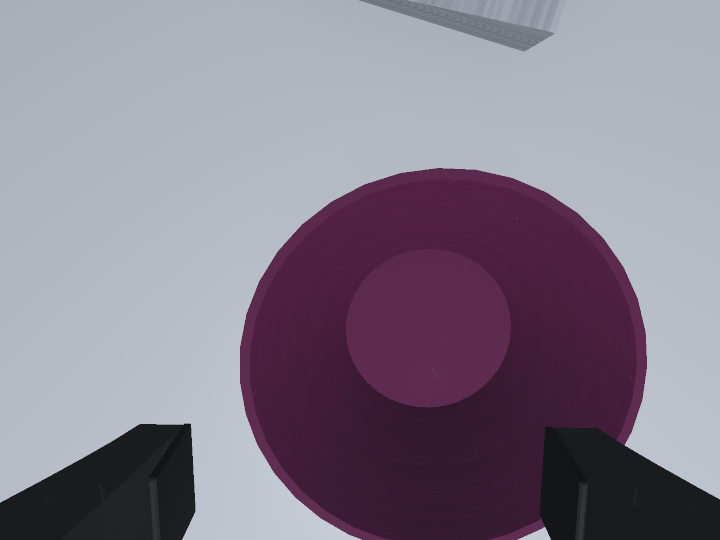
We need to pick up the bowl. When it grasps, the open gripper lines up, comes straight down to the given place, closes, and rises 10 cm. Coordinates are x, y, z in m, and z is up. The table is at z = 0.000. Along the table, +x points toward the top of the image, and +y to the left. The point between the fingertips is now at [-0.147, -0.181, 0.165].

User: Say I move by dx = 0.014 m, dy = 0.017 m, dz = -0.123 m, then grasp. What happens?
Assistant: It swings in the fingers, since they grip too far from its center of mass.

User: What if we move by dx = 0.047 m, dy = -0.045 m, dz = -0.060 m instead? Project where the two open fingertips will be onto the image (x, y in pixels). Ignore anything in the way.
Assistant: [431, 170] and [670, 171]

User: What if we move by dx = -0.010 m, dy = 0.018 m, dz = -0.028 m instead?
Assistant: [151, 444] and [421, 447]

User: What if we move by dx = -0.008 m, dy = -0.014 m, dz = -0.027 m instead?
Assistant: [298, 436] and [573, 439]

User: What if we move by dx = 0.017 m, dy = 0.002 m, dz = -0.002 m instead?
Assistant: [181, 364] and [533, 367]

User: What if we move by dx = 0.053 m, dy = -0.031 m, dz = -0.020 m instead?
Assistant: [380, 144] and [701, 145]

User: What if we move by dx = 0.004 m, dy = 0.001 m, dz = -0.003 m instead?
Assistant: [190, 440] and [532, 443]

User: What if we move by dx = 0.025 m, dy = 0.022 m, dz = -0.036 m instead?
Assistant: [133, 276] and [402, 277]
